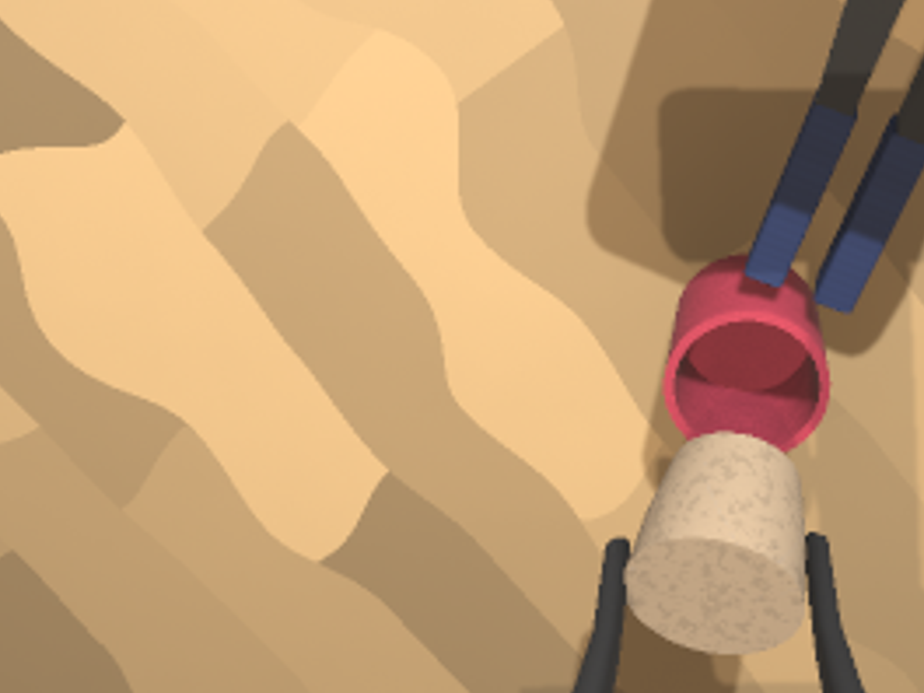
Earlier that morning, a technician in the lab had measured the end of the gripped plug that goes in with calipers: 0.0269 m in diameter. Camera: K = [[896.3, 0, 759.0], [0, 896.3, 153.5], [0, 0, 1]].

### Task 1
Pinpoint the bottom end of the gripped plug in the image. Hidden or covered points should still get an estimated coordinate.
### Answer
[735, 479]

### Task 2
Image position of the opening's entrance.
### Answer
[747, 388]

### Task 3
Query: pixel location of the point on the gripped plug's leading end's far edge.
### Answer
[737, 523]

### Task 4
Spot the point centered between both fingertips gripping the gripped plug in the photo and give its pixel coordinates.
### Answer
[717, 548]

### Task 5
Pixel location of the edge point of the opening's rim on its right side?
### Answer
[820, 388]

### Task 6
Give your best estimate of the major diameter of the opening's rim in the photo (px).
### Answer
146 px

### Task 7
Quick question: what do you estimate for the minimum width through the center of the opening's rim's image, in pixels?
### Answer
131 px

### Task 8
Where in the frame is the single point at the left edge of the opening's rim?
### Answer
[674, 387]

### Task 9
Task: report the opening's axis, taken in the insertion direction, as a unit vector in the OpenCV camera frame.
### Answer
[-0.01, -0.25, 0.97]

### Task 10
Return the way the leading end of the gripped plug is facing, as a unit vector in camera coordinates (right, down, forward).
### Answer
[0.13, -0.50, 0.86]

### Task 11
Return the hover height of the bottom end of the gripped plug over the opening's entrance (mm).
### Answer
13 mm

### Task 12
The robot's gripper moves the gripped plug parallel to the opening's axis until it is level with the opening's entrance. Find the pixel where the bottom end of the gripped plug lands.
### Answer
[736, 439]

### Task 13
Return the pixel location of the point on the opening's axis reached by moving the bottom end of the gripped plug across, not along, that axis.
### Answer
[747, 425]

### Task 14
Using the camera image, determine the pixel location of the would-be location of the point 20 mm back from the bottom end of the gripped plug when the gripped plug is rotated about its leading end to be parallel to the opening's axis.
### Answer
[733, 558]

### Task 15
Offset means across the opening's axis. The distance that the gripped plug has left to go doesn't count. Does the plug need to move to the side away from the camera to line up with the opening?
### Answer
No

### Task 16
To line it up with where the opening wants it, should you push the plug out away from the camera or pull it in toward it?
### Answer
Pull in

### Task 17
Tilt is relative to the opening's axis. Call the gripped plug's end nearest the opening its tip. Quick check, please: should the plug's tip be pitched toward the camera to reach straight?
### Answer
No

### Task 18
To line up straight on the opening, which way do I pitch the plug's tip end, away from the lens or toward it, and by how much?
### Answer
Away from the lens, 15°

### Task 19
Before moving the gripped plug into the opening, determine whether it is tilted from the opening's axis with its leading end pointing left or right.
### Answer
right

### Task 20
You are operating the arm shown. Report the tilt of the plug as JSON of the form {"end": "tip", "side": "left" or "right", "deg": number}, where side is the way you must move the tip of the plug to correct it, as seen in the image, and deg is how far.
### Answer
{"end": "tip", "side": "left", "deg": 8}
